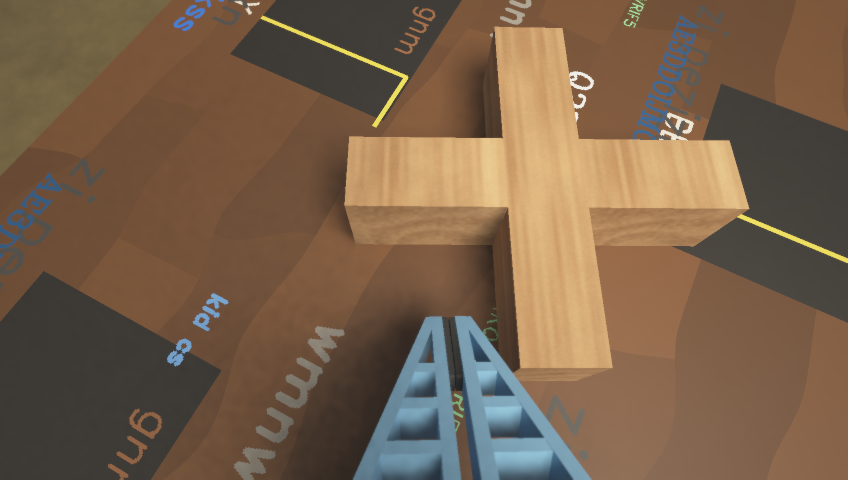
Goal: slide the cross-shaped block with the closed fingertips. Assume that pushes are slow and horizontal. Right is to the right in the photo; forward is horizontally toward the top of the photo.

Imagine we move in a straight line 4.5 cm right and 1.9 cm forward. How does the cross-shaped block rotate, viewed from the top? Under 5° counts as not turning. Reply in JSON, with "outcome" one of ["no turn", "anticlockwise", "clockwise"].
{"outcome": "anticlockwise"}

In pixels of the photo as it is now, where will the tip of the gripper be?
[598, 260]

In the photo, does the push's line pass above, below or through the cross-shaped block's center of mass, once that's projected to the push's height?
Below it
